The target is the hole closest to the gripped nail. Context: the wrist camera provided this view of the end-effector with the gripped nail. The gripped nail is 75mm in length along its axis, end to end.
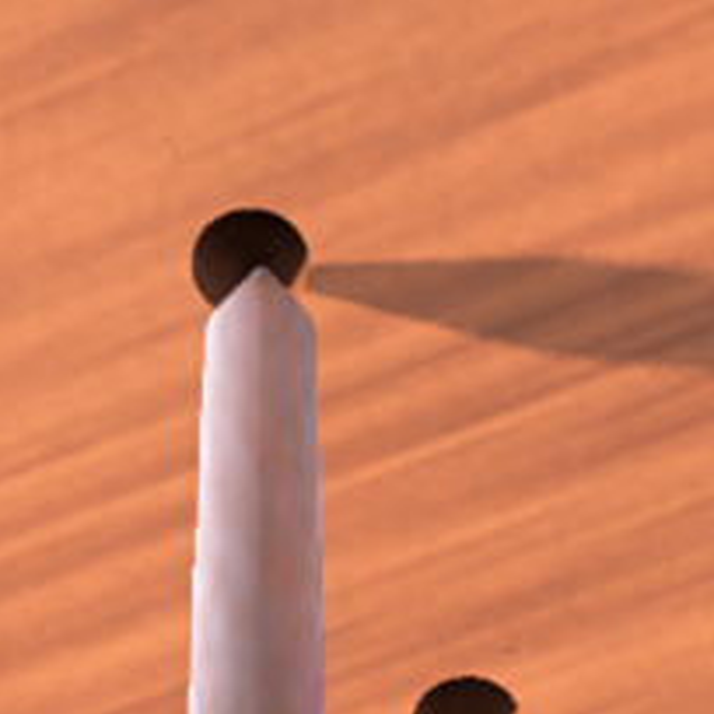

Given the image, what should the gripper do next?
It's lined up and straight, so slide it straight in.
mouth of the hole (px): [250, 264]
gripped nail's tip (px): [261, 274]
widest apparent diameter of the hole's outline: 120 px
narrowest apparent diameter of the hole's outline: 112 px
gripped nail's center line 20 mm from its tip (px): [259, 506]
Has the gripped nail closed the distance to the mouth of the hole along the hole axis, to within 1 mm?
yes
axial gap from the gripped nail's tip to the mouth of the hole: 0 mm
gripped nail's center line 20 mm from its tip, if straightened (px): [251, 505]
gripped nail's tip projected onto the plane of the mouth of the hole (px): [261, 273]
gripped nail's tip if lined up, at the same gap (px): [250, 265]
